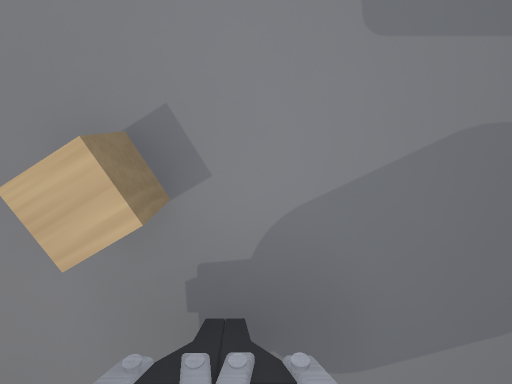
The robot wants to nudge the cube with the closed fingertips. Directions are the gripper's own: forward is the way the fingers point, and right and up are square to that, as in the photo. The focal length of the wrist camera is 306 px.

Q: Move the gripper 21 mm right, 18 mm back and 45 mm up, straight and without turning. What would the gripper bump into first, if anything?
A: Nothing

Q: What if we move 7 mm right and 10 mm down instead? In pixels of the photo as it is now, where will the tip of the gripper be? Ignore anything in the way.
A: (249, 375)

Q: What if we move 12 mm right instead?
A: (265, 349)

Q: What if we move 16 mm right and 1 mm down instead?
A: (276, 351)
